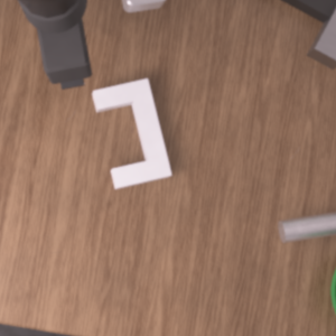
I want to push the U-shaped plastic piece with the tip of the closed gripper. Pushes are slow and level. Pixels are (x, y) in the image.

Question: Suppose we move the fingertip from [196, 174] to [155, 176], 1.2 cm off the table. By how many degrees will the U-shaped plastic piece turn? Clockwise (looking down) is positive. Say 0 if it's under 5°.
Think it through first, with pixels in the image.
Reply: In the image, it goes mostly left.
The center of mass is at [137, 132].
The push's line passes below the center of mass.
Pushing left, below the center of mass, turns it clockwise.
Answer: 16
